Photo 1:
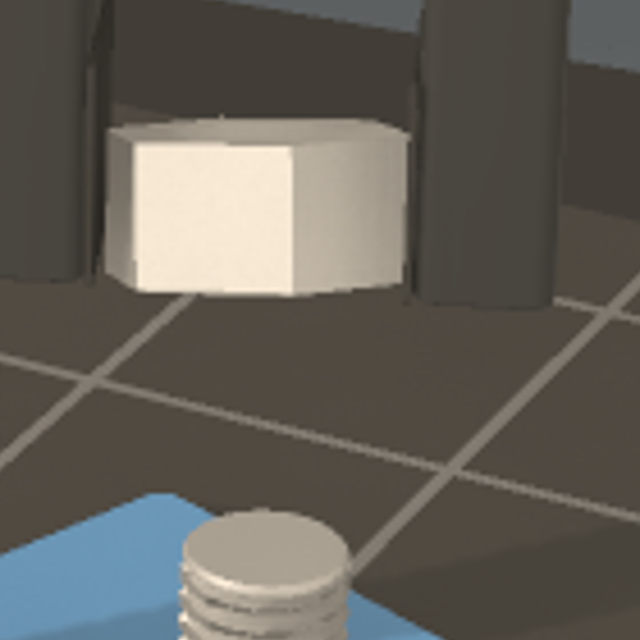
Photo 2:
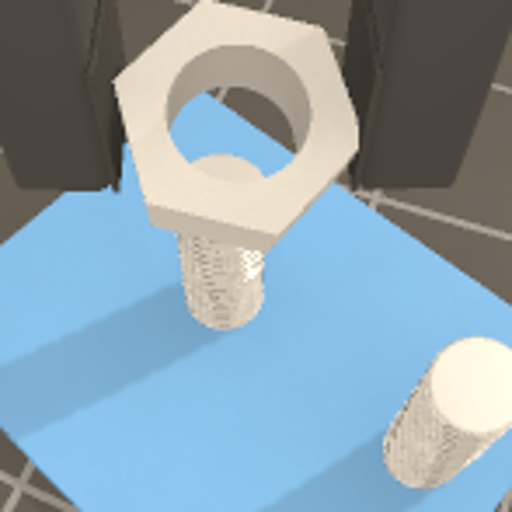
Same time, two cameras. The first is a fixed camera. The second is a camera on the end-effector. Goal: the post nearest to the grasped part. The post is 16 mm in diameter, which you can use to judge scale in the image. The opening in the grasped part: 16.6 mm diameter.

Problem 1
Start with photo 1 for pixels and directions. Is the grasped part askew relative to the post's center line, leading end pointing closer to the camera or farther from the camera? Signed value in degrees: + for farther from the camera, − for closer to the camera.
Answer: -20

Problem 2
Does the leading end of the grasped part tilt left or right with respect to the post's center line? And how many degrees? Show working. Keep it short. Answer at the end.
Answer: Leading end at (257, 278)
10 mm back along its center line: (255, 170)
If it were straight, that would be at (259, 180)
The difference has a component of 4.2 px left
At about 10.94 px/mm, that's 4.2 / 10.94 = 0.4 mm
Its rear end leans asin(0.4 / 10) = 2° that way, so its leading end points right
Final answer: right, 2°

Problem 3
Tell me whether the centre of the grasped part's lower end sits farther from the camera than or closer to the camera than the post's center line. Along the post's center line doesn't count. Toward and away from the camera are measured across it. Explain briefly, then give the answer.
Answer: Photo 1: leading end at (257, 278), post at (265, 548)
Photo 2: leading end at (232, 145), post at (220, 190)
Let g be the gap along the axis, d the offset away from photo 1's camera, and s the offset to the right in photo 1
s ≈ -1.5 mm
In photo 1 it looks 24.8 mm out along the axis: 0.87 g + 0.48 d = 24.8
In photo 2 it looks 5.8 mm out along the axis: 0.54 g - 0.84 d - 0.03 s = 5.8
Solving: g = 23.8 mm, d = 8.5 mm
Final answer: farther
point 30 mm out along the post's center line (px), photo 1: (274, 258)
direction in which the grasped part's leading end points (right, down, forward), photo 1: [0.02, 1.00, 0.09]
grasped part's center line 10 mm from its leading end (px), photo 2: (236, 121)
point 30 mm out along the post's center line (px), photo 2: (215, 65)
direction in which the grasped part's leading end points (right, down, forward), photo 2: [-0.05, 0.36, 0.93]
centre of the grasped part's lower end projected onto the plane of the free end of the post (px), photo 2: (233, 236)
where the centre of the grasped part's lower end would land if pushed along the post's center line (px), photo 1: (251, 503)
